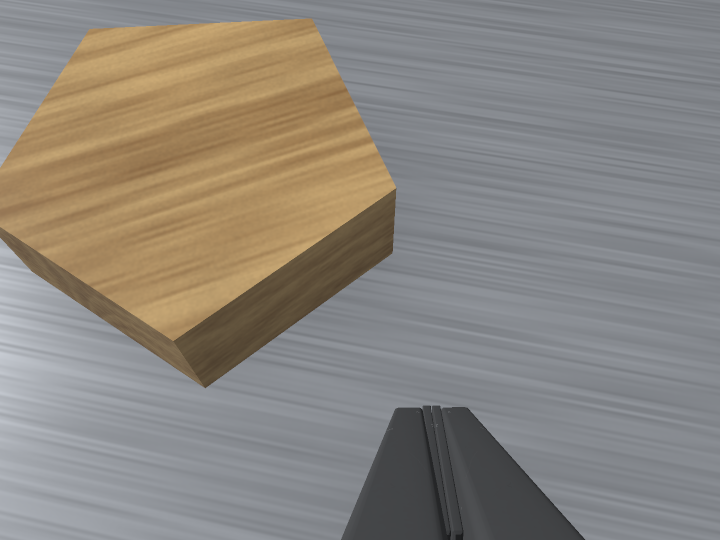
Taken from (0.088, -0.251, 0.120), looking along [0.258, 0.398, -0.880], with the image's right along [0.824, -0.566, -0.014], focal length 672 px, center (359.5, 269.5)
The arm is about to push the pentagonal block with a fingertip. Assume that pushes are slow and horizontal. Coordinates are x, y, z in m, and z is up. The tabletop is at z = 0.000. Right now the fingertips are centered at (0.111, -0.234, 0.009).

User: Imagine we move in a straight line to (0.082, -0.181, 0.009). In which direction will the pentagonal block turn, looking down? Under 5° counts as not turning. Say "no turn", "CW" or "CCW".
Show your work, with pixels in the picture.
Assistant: The push goes from (429, 444) to (130, 297).
In the picture, it goes mostly left.
The center of mass is at (204, 181). Projected to the push's height, it's at (207, 189).
The push's line passes below the center of mass.
Pushing left, below the center of mass, turns it clockwise.
Answer: CW

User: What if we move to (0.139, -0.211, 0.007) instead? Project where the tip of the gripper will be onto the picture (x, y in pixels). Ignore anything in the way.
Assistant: (471, 263)

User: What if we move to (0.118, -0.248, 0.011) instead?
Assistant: (521, 493)
